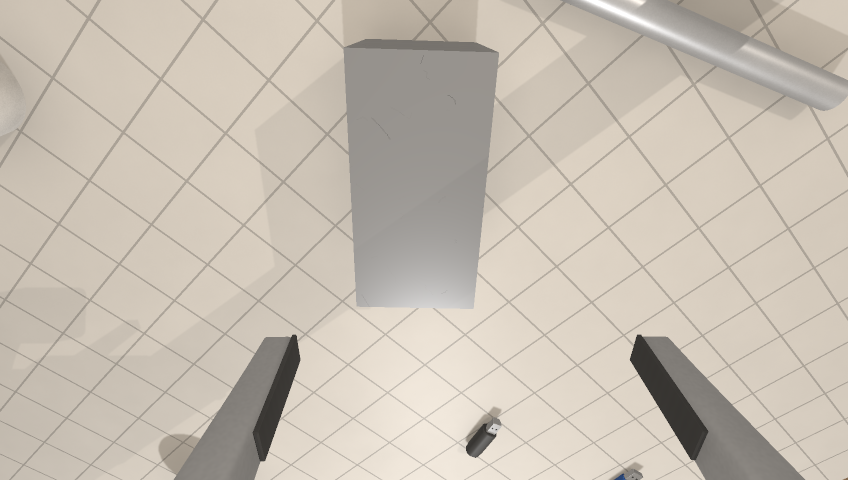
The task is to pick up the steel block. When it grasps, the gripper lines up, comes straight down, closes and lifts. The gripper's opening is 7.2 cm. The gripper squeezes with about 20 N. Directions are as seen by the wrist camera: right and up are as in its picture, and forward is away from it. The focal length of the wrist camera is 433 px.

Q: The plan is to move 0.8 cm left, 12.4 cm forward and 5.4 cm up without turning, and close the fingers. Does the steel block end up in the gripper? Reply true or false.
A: false

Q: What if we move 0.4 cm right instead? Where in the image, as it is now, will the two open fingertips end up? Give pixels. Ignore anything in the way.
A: (316, 347) and (650, 346)

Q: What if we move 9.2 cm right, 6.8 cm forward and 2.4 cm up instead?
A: (599, 237) and (791, 237)
